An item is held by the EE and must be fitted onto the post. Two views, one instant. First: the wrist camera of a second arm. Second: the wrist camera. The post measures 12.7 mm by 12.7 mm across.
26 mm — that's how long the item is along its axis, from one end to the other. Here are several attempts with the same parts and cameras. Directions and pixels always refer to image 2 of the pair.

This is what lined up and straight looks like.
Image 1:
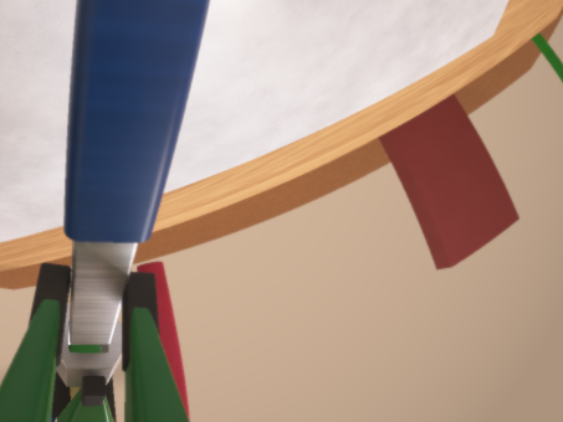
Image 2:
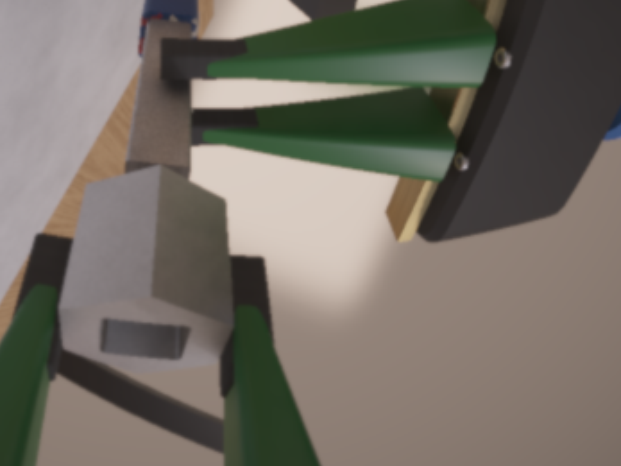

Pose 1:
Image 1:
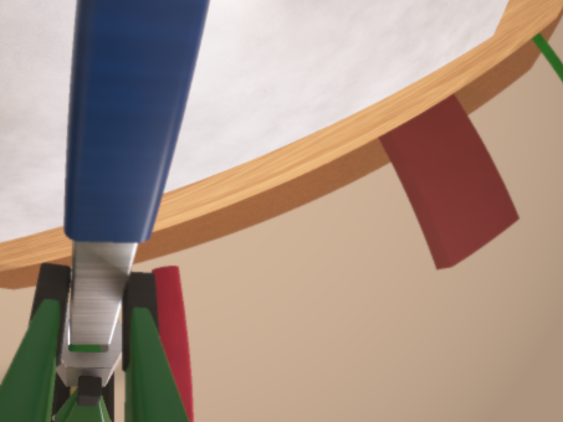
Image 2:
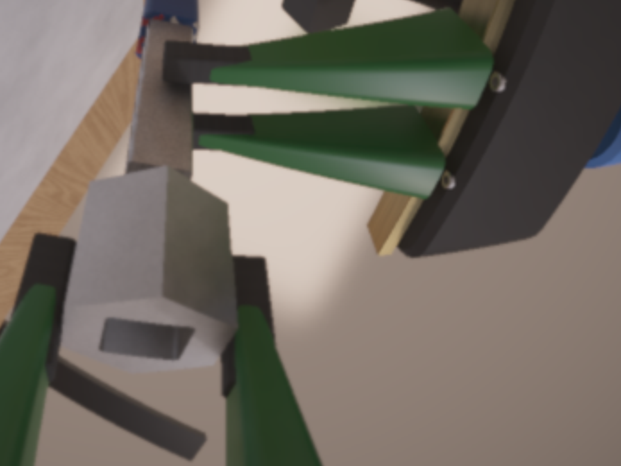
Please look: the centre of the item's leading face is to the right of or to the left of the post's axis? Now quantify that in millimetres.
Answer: 0 mm
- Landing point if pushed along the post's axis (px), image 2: (155, 187)

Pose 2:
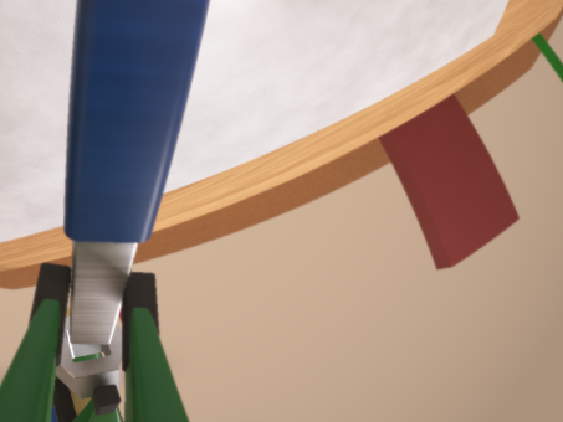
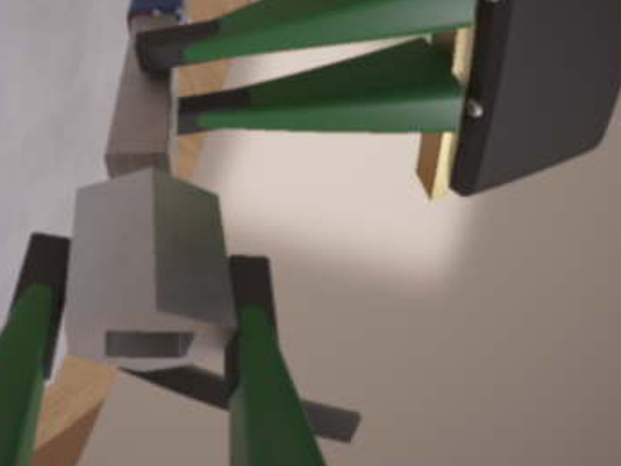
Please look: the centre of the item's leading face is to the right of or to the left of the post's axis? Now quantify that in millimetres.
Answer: Right, 2 mm
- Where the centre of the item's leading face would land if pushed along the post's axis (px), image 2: (149, 175)

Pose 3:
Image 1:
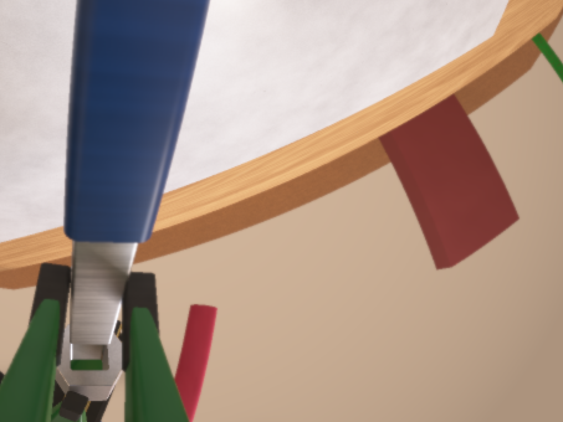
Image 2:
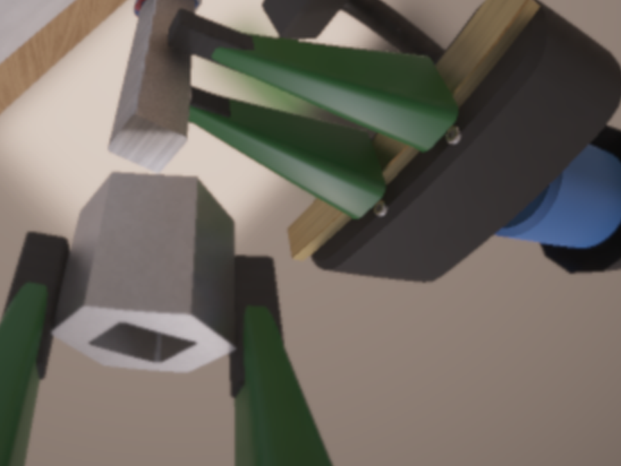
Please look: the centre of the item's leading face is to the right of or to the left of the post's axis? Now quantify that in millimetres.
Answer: Right, 4 mm
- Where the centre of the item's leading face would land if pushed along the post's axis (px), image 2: (163, 154)
